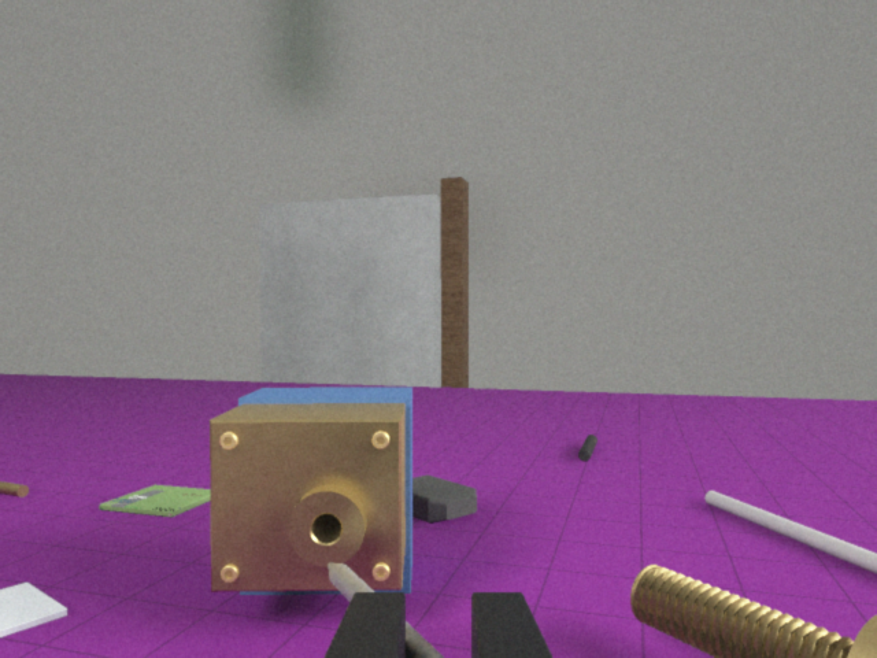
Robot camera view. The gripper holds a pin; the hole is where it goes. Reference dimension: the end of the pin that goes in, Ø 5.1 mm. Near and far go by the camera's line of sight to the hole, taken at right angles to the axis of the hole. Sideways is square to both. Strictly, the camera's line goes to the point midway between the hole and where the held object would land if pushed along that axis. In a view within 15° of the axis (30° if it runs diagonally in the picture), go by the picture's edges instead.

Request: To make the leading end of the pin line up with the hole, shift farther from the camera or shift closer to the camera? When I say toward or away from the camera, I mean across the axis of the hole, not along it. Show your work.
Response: Tip at [329, 564], hole at [326, 529]
Gap along the axis ≈ 8.7 mm
Pushed straight in, it lands at [334, 551]
Its miss has a component of 18.0 px farther from the camera
Scale that way ≈ 3.8 px/mm
Offset = 18.0 / 3.8 = 4.7 mm
=> closer
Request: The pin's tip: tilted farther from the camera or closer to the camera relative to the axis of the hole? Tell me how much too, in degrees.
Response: farther, 12°
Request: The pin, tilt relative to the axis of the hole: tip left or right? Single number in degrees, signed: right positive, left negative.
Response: -24
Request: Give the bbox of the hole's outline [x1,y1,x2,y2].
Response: [311, 514, 341, 543]
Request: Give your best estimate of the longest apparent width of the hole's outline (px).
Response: 30 px
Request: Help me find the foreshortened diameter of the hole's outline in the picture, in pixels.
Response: 29 px
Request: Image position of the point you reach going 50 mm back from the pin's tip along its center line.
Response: [415, 651]
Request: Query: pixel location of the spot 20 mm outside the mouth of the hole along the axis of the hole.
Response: [313, 556]
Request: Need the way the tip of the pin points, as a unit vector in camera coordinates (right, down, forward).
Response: [-0.46, 0.00, 0.89]
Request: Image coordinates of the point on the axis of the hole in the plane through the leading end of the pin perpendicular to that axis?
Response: [321, 540]
